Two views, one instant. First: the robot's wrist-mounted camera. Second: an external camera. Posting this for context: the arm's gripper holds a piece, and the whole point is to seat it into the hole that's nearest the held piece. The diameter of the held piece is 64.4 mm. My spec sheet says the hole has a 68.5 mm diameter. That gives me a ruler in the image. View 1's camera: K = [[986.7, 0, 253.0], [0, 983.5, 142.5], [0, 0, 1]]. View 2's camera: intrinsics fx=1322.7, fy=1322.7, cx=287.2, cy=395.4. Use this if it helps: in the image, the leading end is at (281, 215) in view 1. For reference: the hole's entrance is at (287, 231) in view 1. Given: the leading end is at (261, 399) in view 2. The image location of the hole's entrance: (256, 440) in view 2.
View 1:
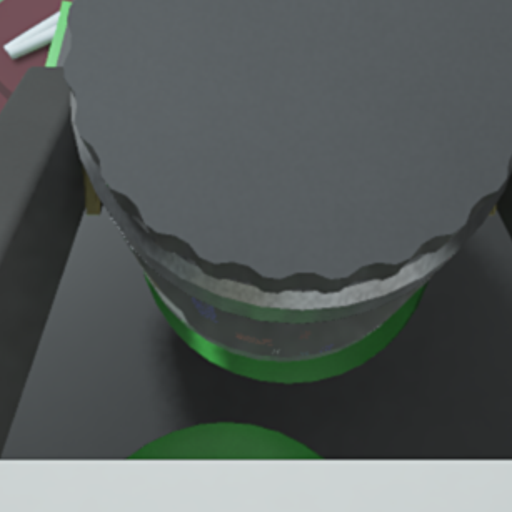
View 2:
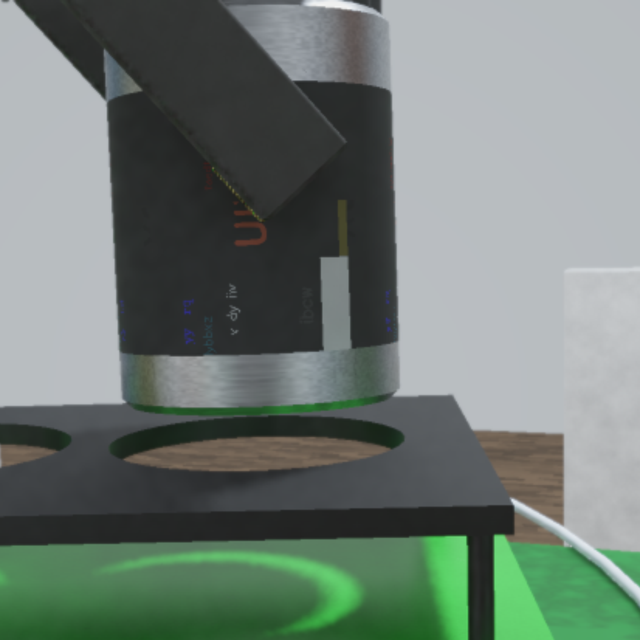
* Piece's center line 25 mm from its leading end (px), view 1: (285, 186)
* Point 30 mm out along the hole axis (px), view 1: (299, 199)
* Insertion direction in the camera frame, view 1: [-0.05, 0.30, 0.95]
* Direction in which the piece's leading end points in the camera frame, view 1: [0.00, 0.30, 0.95]
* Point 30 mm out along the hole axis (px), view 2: (252, 311)
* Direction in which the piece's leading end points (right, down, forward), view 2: [0.04, 0.99, 0.10]
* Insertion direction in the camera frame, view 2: [0.03, 0.99, 0.15]
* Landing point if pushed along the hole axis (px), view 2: (263, 438)
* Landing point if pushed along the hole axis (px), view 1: (278, 223)
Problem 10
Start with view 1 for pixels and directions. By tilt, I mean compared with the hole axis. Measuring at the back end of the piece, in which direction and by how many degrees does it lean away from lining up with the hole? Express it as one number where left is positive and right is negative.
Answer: +3°
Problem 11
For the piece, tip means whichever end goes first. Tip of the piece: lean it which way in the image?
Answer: Left
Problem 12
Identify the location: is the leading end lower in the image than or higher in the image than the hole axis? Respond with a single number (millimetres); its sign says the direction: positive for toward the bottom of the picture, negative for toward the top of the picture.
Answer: -2
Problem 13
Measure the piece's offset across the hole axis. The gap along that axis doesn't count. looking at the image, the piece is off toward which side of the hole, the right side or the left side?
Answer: the left side
